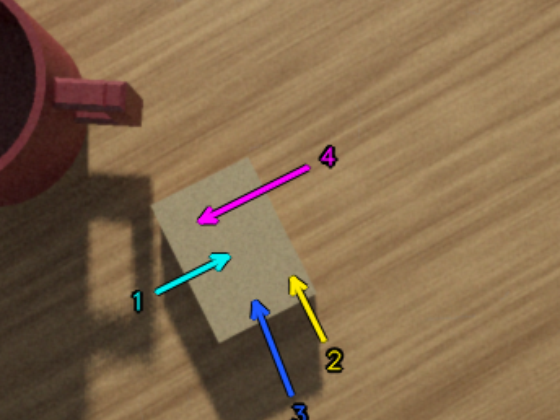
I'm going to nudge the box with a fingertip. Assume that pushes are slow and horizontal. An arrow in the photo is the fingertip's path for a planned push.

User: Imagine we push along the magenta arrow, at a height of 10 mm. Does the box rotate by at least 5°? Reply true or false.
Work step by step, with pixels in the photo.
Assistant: The push goes from [307, 167] to [201, 221].
In the photo, it goes mostly left.
The center of mass is at [235, 249].
The push's line passes above the center of mass.
Pushing left, above the center of mass, turns it counterclockwise.
Answer: true
